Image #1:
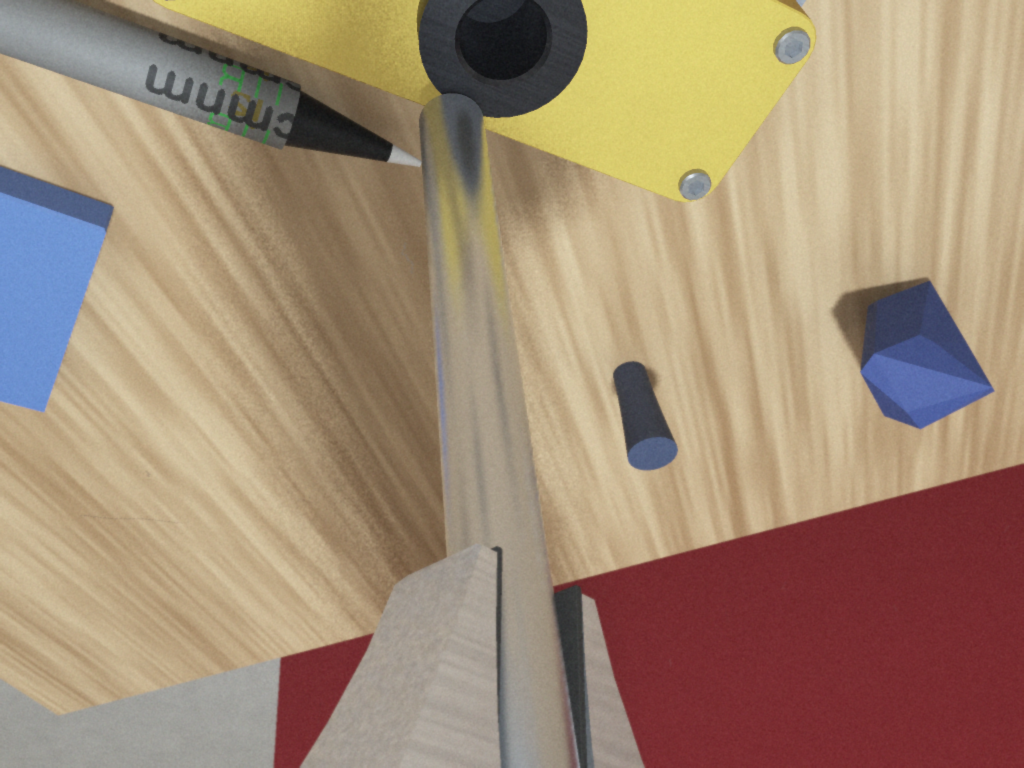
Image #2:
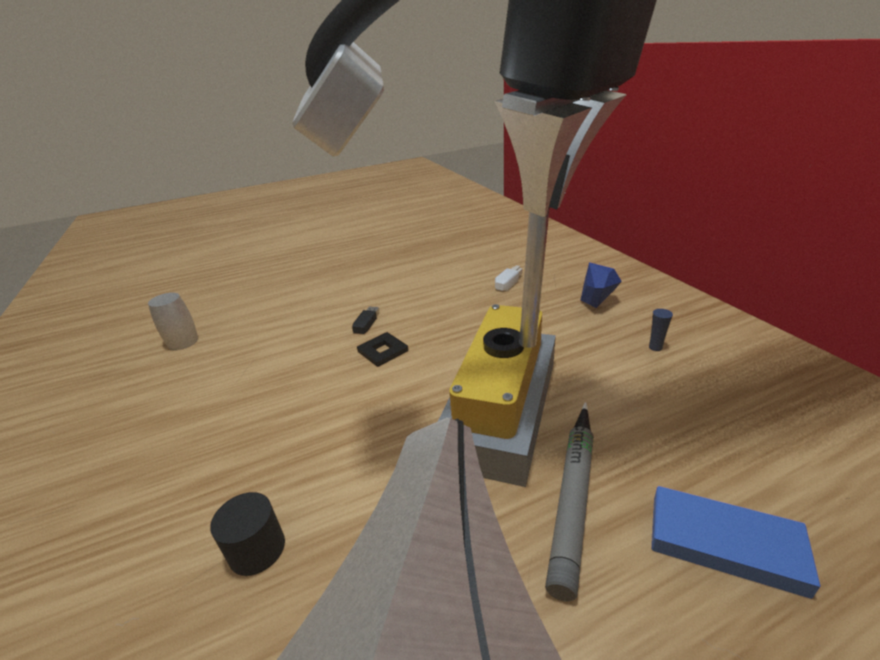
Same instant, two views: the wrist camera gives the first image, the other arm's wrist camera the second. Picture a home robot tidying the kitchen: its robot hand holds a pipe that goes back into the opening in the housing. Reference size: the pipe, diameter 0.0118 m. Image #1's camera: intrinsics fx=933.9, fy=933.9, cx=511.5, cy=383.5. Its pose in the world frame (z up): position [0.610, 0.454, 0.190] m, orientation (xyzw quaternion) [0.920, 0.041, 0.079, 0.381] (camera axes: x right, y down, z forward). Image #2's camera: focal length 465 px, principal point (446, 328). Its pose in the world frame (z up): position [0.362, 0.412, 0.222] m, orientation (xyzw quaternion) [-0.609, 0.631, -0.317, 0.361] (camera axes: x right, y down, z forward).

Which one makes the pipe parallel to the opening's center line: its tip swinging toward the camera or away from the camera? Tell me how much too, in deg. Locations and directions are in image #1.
2° away

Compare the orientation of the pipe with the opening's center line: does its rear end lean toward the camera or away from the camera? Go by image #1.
away

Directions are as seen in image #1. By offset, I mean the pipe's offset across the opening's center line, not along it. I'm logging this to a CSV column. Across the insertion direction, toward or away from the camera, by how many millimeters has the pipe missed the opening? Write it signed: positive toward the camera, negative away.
-13.1

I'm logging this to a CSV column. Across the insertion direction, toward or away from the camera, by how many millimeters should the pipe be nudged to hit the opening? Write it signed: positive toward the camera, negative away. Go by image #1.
13.1

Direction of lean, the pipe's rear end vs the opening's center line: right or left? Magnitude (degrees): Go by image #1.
1° left

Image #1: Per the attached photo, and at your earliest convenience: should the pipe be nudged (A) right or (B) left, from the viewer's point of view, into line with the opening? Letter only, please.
A

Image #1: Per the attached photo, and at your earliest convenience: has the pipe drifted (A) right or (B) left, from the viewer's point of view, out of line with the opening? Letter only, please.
B
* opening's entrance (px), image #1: (503, 40)
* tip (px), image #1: (451, 122)
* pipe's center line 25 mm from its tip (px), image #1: (460, 206)
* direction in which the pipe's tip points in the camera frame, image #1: [-0.10, -0.74, 0.67]
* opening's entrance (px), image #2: (503, 338)
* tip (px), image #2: (527, 342)
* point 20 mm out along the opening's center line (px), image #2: (503, 314)
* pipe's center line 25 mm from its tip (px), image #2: (530, 311)
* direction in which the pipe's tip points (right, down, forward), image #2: [0.02, 0.84, 0.54]
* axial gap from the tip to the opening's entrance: 0.4 mm
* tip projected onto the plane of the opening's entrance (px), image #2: (527, 343)
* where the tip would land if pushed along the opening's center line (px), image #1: (451, 121)
